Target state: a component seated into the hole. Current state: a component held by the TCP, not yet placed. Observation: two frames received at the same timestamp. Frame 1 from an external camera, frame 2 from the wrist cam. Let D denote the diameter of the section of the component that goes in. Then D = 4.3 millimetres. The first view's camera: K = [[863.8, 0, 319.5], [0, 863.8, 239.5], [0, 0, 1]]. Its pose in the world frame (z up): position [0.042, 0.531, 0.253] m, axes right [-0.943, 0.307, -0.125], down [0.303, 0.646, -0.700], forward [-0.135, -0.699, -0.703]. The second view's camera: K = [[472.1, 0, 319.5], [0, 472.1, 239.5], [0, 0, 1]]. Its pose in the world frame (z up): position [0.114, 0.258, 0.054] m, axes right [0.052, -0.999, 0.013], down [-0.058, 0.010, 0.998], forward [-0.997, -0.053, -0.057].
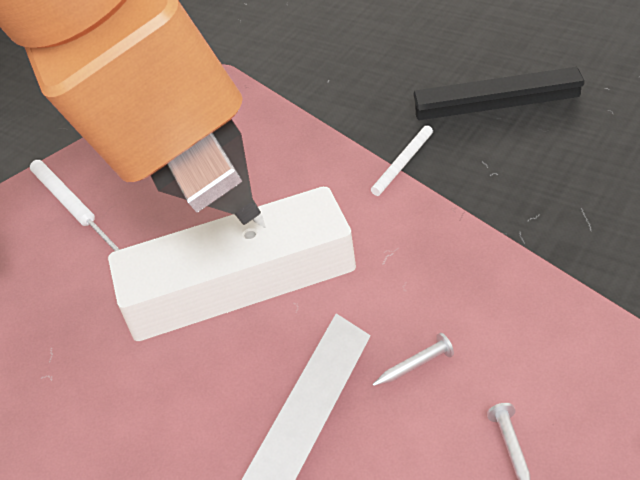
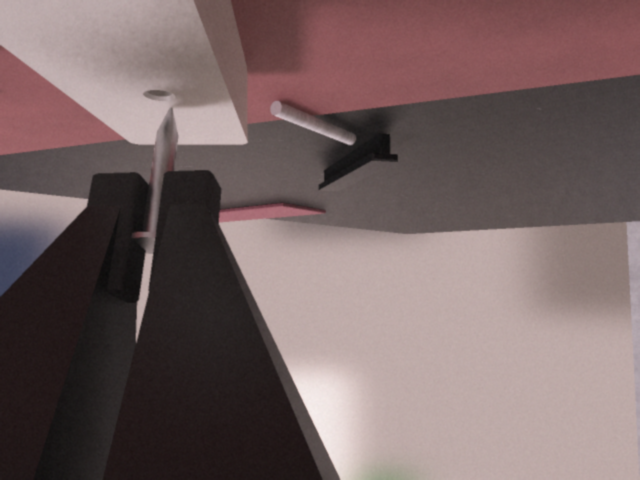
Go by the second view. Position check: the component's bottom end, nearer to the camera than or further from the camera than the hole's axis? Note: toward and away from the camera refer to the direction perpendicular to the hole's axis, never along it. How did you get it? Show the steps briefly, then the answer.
The second view: leading end at (171, 108), hole at (159, 95)
The first view: leading end at (265, 227), hole at (249, 233)
Let g be the gap along the axis, d the offset away from the second view's camera, and s the offset to the right in the second view
s ≈ 2.2 mm
In the second view it looks 2.3 mm out along the axis: 0.94 g + 0.33 d = 2.3
In the first view it looks 6.5 mm across the axis (right is positive): 0.98 d + 0.18 s = 6.5
Solving: g = 0.3 mm, d = 6.2 mm
Answer: further
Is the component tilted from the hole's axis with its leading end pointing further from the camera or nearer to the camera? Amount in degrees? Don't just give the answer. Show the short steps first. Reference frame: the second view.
If it were straight, the component would be seen about 72° from end-on
It's seen about 55° from end-on
Its back end leans 72 - 55 = 17° nearer to the camera, so its leading end points further from the camera
Answer: further, 17°
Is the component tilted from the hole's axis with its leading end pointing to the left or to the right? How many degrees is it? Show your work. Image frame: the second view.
Leading end at (171, 108)
30 mm back along its center line: (153, 242)
If it were straight, that would be at (170, 251)
The difference has a component of 17.2 px to the left
At about 5.38 px/mm, that's 17.2 / 5.38 = 3.2 mm
Its back end leans asin(3.2 / 30) = 6° that way, so its leading end points to the right
Answer: right, 6°
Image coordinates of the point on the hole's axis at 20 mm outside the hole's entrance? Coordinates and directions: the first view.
(240, 196)
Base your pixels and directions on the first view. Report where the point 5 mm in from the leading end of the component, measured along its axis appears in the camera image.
(259, 220)
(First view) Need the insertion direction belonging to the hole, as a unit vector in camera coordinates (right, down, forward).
[0.12, 0.70, 0.70]
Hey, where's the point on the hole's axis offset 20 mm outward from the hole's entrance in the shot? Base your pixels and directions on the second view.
(158, 197)
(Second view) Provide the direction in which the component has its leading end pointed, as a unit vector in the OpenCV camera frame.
[0.00, -0.93, 0.36]
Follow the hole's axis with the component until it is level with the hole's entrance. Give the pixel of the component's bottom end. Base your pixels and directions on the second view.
(171, 107)
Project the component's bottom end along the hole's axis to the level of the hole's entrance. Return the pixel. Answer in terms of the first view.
(265, 227)
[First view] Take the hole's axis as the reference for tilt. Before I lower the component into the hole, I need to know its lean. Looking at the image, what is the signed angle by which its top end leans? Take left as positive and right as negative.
17°
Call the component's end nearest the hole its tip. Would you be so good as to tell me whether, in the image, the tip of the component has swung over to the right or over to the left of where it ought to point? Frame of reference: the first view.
It has swung 17° over to the right.
